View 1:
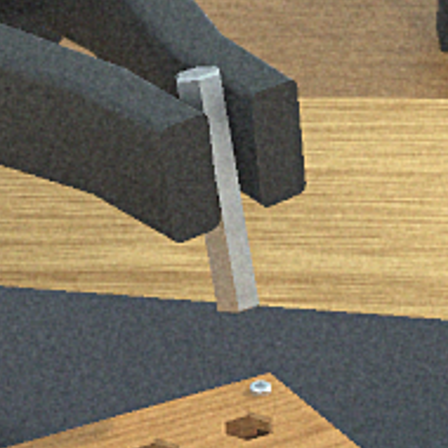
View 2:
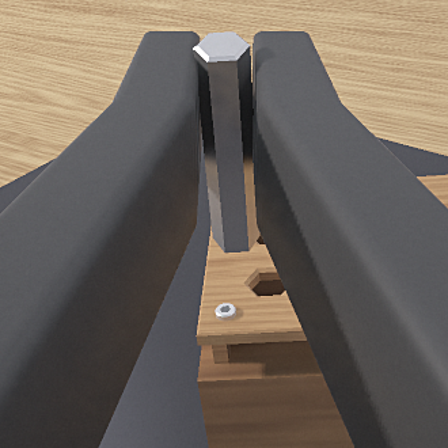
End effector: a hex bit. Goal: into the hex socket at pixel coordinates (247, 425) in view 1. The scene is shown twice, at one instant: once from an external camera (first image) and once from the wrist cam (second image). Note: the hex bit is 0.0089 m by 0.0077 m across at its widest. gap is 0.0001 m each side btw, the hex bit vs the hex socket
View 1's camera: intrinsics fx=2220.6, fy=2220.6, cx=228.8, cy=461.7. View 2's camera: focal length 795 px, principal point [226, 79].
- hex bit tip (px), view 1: [238, 306]
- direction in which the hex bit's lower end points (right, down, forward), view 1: [0.17, 0.91, 0.38]
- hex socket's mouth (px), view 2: [269, 281]
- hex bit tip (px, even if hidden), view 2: [236, 238]
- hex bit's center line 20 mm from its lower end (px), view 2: [230, 159]
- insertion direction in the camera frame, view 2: [0.12, 0.91, 0.39]
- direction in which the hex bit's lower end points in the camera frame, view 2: [0.06, 0.80, 0.59]
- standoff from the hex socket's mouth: 18.5 mm
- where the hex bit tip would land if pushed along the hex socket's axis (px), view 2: [247, 317]
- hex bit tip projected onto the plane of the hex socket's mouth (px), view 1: [237, 393]

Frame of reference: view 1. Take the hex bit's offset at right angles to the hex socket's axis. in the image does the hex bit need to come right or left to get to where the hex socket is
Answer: right

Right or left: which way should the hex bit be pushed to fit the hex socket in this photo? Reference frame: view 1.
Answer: It should be pushed to the right.

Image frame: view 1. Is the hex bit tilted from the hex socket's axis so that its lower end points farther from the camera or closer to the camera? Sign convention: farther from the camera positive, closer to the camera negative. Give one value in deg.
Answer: -9

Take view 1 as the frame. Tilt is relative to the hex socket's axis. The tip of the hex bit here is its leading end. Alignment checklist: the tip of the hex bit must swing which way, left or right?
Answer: left

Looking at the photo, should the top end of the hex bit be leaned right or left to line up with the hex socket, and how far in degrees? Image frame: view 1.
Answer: Right, 10°

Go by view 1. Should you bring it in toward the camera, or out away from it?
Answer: In toward the camera

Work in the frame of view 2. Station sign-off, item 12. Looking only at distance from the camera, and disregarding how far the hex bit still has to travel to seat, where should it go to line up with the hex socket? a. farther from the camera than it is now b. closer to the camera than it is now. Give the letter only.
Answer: a
